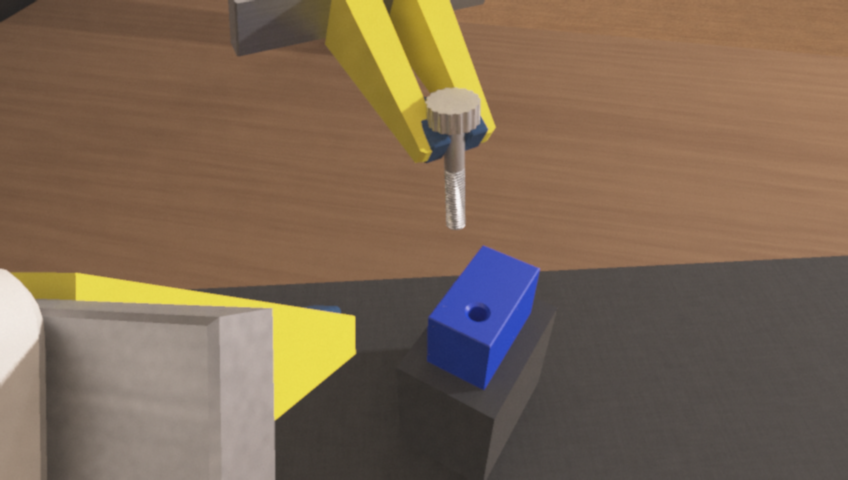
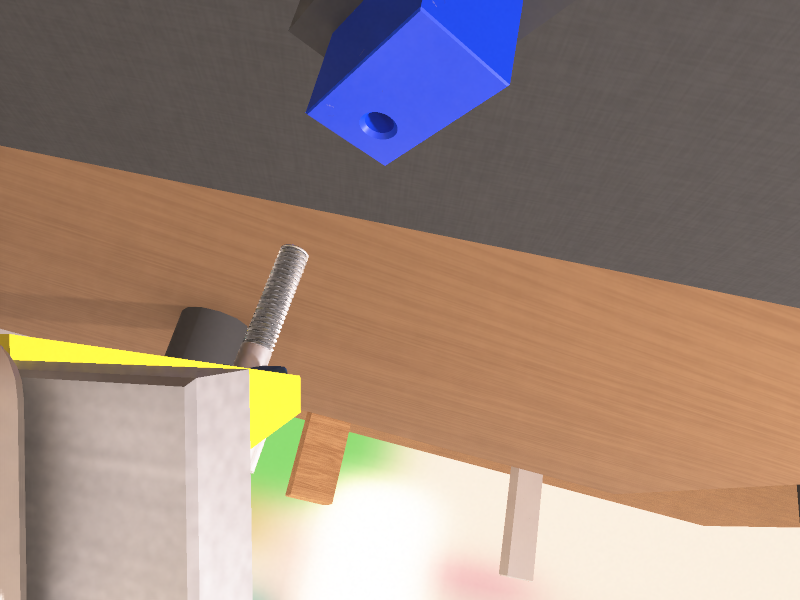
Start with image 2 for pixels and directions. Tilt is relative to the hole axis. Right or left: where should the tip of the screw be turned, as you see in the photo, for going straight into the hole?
left
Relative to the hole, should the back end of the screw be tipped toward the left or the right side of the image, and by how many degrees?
Toward the right side, 3.7 degrees
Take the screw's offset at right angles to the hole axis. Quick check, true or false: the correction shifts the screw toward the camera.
False
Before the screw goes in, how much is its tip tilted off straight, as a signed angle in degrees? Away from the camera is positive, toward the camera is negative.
+1.7°
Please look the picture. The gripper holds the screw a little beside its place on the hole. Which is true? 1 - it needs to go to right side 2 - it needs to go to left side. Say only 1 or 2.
1
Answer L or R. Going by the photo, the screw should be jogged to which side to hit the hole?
R
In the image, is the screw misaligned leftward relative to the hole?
Yes
